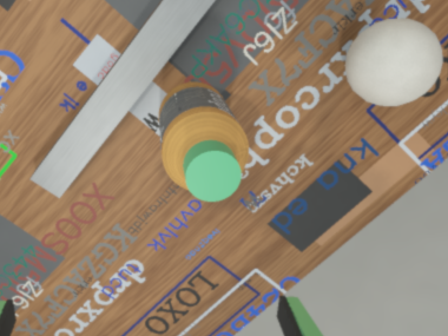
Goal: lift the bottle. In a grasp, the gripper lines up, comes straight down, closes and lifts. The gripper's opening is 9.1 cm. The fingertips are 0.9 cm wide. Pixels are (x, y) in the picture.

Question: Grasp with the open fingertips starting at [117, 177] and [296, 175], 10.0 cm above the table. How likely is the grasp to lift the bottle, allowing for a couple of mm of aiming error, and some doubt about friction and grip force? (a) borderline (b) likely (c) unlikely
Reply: b
